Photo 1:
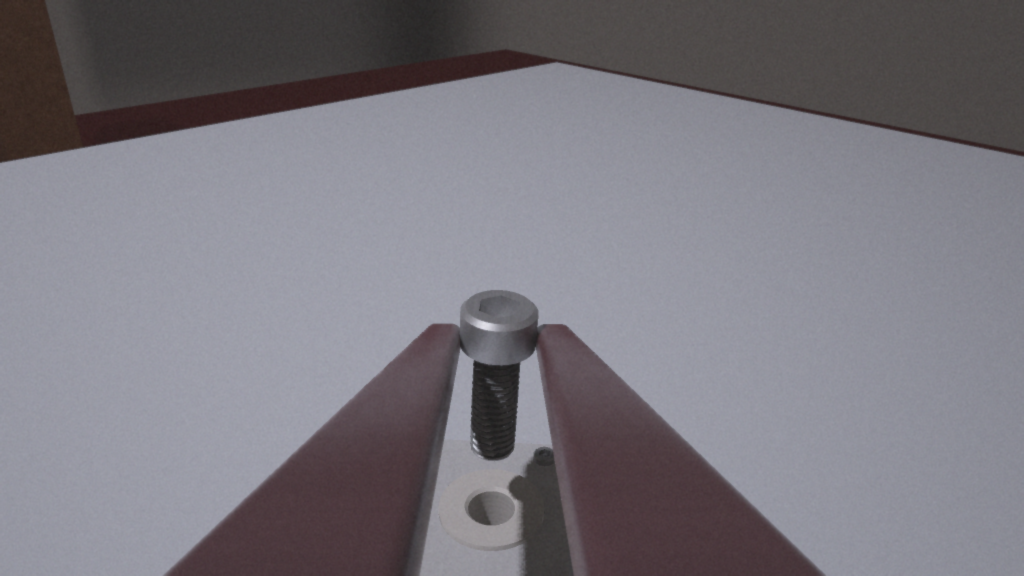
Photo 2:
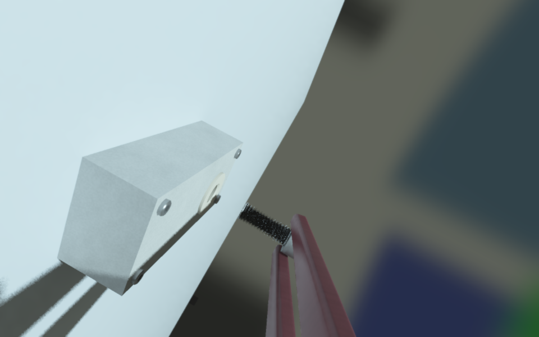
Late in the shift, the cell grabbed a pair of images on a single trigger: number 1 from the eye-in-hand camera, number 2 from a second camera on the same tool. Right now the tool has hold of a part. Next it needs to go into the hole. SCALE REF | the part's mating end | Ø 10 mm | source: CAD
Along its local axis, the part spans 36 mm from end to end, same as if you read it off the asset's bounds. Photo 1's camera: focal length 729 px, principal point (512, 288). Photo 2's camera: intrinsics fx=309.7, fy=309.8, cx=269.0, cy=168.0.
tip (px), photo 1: (492, 447)
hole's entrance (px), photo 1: (491, 505)
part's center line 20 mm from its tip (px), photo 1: (496, 372)
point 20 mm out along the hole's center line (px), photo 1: (492, 437)
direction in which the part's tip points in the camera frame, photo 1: [-0.05, 0.88, 0.48]
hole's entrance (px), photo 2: (213, 194)
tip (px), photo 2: (242, 210)
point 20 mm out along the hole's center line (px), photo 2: (247, 212)
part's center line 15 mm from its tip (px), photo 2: (267, 225)
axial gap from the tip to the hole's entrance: 17 mm
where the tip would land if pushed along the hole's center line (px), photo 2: (213, 194)
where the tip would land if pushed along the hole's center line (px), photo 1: (491, 505)
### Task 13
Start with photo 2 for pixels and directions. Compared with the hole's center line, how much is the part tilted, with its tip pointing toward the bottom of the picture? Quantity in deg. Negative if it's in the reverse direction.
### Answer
-2
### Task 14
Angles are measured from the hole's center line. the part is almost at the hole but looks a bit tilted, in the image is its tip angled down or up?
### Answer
its tip is angled up.
